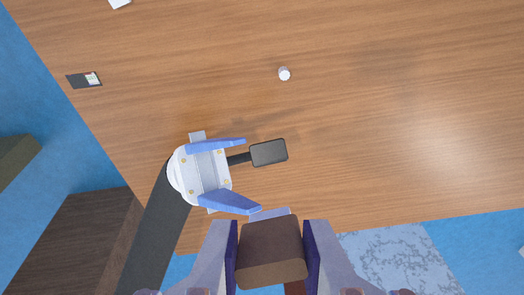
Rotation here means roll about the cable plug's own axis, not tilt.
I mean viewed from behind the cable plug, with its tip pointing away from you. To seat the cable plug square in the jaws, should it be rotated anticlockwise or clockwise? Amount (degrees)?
15° clockwise
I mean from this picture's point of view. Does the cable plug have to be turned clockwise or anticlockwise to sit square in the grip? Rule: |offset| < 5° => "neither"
Clockwise
